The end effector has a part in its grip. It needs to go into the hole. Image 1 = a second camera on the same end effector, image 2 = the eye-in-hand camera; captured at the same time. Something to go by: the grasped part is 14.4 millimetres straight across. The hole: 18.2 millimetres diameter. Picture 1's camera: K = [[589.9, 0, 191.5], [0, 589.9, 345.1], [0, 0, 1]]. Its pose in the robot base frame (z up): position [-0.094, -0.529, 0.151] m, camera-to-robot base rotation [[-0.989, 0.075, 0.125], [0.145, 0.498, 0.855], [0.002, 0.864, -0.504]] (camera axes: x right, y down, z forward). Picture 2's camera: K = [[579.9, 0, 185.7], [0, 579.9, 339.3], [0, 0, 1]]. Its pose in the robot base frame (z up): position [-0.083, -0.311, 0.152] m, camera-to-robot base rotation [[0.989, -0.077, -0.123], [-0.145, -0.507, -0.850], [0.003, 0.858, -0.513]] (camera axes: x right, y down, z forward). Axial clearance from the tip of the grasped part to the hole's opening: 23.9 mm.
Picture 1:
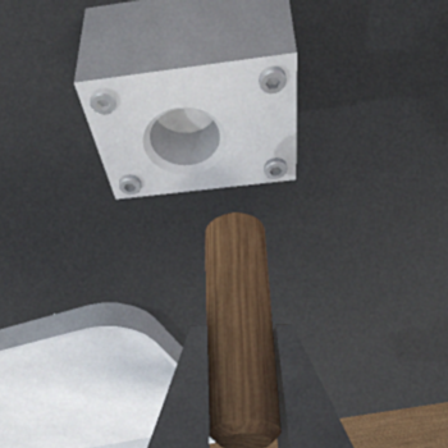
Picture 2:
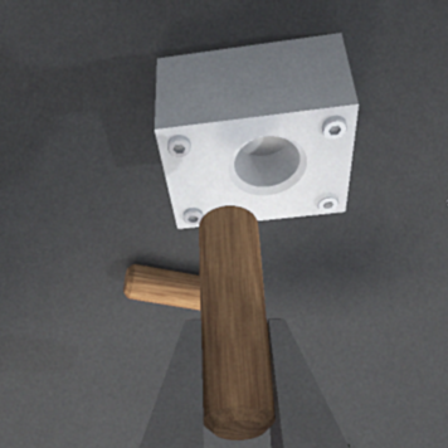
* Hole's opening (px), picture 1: (184, 143)
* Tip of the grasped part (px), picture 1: (234, 227)
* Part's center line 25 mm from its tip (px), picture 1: (238, 313)
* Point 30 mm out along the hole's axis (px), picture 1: (184, 232)
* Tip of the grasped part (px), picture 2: (227, 220)
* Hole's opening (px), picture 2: (267, 167)
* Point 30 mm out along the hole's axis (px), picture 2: (276, 252)
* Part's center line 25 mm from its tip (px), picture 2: (232, 303)
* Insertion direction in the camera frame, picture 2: [0.00, -0.86, 0.51]
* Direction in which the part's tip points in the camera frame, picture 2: [0.00, -0.86, 0.52]
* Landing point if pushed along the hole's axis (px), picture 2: (224, 152)
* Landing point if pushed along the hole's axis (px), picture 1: (231, 158)

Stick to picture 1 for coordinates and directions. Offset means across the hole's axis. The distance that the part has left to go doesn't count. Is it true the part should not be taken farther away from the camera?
Yes

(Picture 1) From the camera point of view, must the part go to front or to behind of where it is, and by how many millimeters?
To front, 5.6 mm

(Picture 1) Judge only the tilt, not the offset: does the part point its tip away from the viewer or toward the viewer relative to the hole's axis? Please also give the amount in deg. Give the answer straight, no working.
0°

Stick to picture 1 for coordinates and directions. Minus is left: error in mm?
11.9 mm

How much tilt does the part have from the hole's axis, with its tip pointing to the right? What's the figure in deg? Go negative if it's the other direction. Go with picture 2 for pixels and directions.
0
